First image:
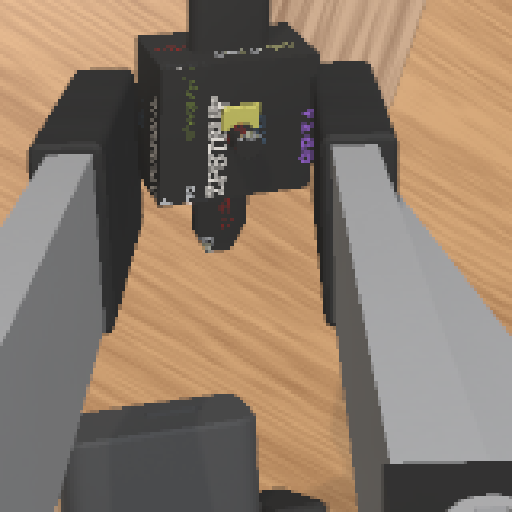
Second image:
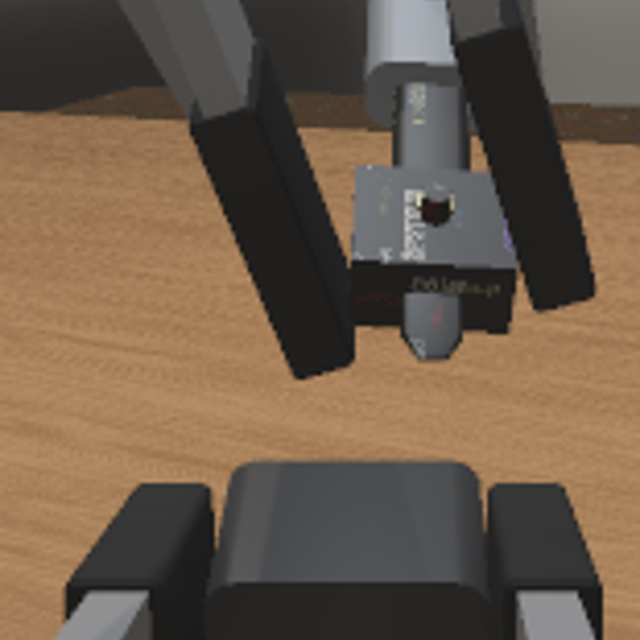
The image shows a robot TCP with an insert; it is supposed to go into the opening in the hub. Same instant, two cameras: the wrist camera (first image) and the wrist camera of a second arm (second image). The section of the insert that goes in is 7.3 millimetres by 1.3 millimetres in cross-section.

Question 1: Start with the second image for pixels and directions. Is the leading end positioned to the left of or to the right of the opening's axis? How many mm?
Right, 5.5 mm
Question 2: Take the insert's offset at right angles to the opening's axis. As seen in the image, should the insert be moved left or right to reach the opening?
Left
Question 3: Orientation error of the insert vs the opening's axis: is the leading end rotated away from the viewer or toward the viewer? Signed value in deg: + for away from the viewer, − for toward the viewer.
19
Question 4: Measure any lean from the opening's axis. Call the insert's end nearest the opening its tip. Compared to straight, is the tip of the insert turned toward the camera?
No
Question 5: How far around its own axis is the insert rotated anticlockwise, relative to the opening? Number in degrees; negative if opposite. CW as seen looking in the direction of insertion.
4
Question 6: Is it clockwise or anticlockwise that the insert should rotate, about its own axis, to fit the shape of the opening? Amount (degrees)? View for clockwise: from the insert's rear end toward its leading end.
Clockwise, 4°
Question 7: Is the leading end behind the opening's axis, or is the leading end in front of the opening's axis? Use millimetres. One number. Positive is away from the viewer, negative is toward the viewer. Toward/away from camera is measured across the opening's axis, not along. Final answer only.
-7.5
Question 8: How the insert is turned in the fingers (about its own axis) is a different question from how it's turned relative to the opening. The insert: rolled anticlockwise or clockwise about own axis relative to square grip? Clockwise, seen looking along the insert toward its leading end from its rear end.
Anticlockwise
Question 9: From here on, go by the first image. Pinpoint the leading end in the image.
(218, 249)
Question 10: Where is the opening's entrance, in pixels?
(172, 412)
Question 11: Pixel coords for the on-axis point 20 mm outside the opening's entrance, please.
(164, 268)
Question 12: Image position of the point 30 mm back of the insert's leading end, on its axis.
(227, 35)
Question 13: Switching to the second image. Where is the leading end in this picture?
(432, 359)
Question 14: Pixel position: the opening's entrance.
(380, 516)
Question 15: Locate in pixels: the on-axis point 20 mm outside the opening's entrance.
(384, 430)
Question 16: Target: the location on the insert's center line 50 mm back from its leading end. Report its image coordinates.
(430, 103)
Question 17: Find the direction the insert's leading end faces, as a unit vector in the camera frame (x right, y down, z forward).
[0.00, 0.75, -0.66]
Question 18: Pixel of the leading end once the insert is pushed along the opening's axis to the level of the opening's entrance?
(434, 453)
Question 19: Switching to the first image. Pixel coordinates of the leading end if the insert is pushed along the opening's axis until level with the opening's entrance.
(226, 424)
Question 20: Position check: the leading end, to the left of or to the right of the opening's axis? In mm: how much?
Right, 7.2 mm
